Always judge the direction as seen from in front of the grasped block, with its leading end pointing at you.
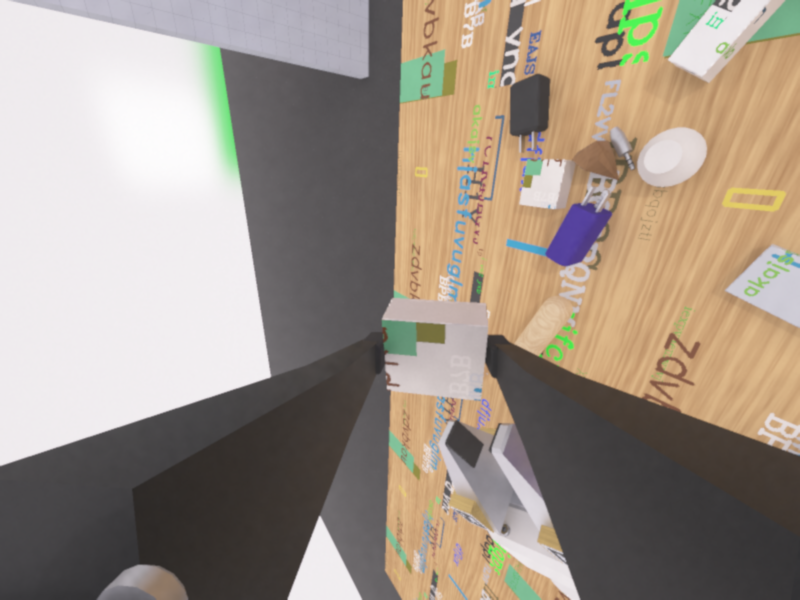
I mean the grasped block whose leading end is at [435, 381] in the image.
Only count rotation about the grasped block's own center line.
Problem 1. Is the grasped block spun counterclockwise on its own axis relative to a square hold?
Yes
